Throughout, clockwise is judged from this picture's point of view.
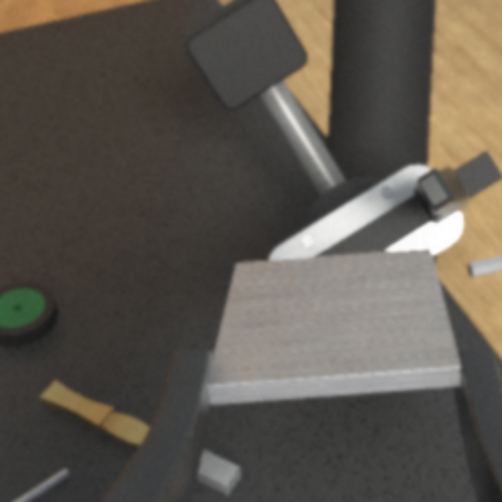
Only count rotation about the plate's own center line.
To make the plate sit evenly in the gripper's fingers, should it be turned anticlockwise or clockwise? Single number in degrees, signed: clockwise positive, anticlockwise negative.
5
